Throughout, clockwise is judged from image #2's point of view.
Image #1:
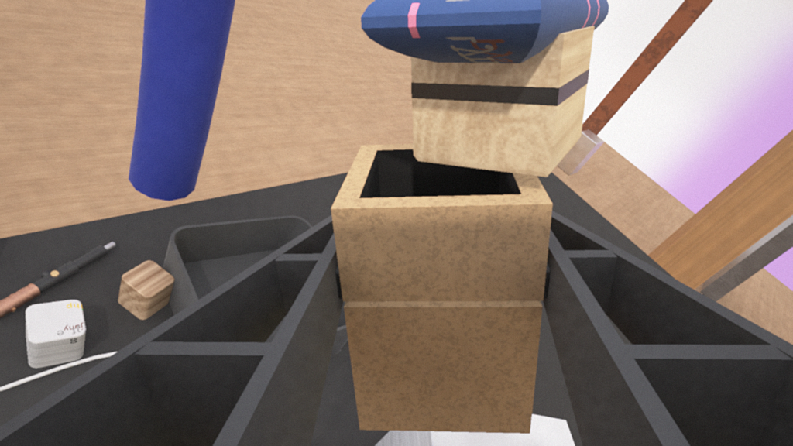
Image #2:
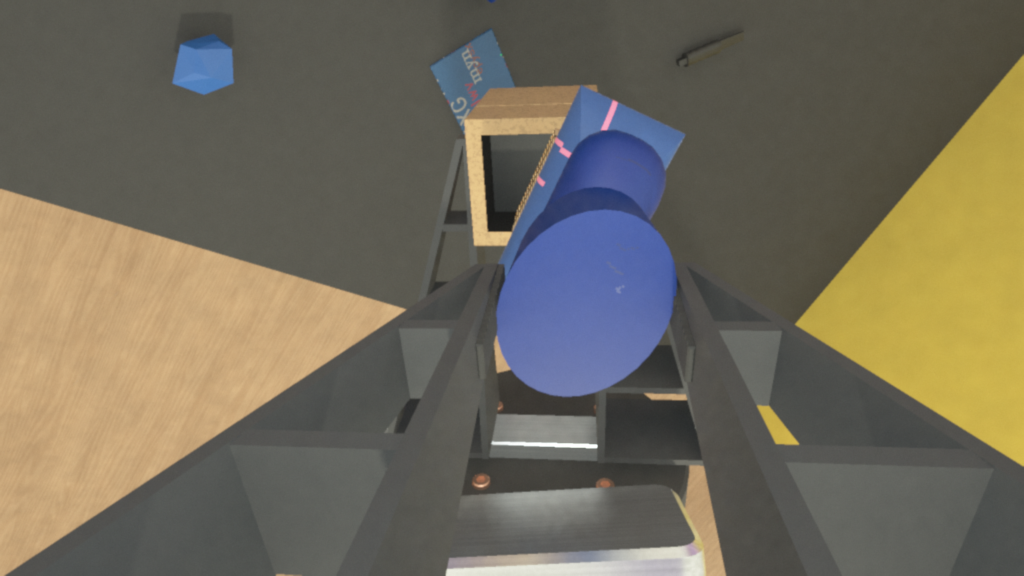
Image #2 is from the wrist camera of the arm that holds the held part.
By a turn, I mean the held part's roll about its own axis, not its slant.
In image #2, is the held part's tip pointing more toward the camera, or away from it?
Away
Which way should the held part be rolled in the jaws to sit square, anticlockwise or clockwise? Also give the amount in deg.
26.4° anticlockwise
